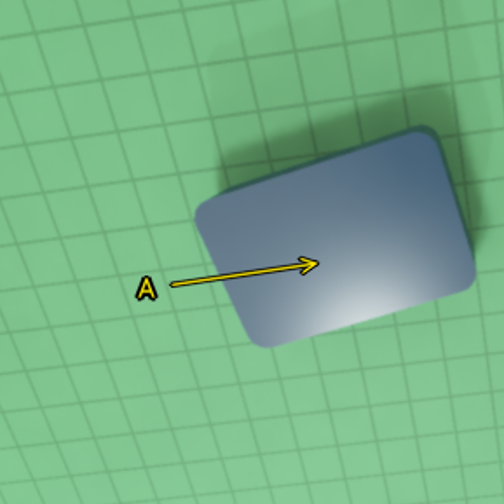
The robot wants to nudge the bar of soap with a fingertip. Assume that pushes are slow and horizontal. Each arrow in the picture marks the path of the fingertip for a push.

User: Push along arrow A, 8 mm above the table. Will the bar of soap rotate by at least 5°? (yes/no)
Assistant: yes
